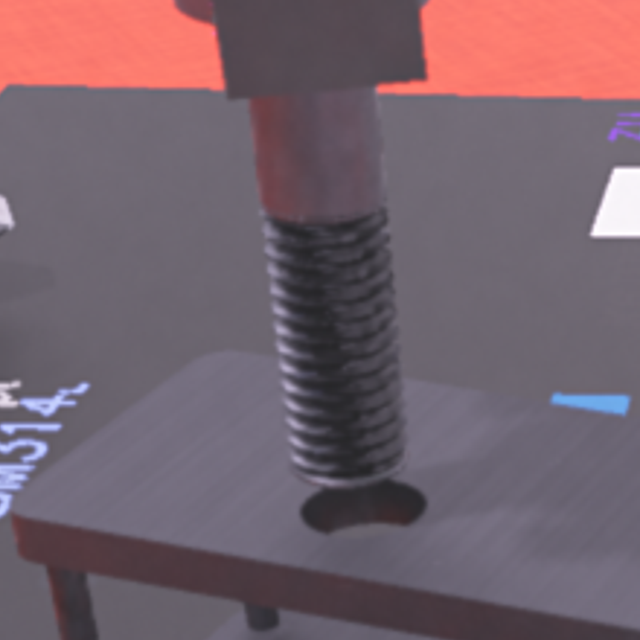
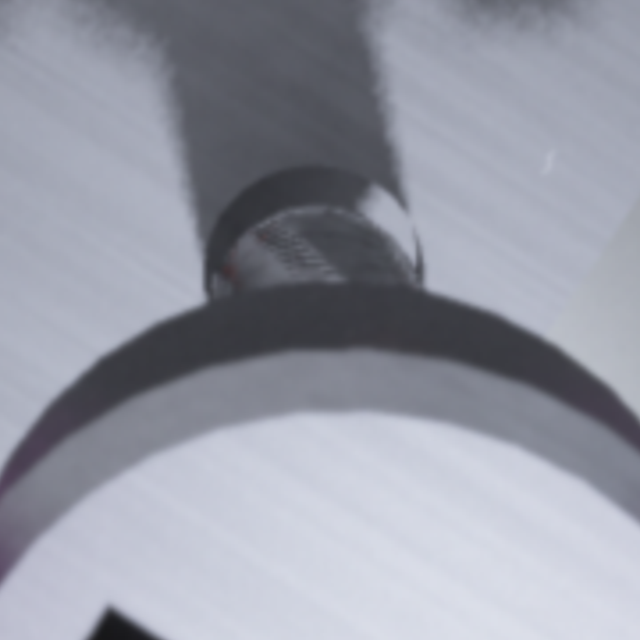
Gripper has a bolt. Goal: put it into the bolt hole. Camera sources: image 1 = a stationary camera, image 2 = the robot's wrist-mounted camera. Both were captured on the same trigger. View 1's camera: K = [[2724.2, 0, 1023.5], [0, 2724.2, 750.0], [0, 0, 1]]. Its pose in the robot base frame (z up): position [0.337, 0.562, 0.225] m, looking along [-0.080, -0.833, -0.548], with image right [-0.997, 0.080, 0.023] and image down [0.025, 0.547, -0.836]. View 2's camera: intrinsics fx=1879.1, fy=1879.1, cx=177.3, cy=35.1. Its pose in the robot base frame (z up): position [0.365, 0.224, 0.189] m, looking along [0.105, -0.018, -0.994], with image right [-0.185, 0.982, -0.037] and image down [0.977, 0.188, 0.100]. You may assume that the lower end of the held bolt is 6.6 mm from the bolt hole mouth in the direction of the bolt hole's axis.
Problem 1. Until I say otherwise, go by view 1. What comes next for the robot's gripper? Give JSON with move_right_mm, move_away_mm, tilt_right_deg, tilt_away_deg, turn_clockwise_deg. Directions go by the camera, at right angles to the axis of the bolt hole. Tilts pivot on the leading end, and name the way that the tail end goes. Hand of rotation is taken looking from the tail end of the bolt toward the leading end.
{"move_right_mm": 1.2, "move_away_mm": 0.1, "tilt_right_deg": -1, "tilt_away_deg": -1, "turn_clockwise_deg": 0}
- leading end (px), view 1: [349, 464]
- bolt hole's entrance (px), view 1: [363, 507]
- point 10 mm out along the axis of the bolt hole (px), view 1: [355, 440]
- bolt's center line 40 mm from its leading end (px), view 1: [320, 173]
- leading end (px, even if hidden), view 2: [317, 311]
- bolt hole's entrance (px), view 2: [313, 275]
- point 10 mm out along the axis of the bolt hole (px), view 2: [318, 307]
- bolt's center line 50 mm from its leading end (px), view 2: [332, 556]
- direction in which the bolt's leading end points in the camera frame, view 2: [0.06, -0.08, 1.00]
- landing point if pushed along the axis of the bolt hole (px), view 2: [314, 290]
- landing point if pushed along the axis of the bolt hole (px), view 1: [354, 508]
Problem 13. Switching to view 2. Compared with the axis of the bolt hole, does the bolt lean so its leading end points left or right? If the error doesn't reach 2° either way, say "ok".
ok
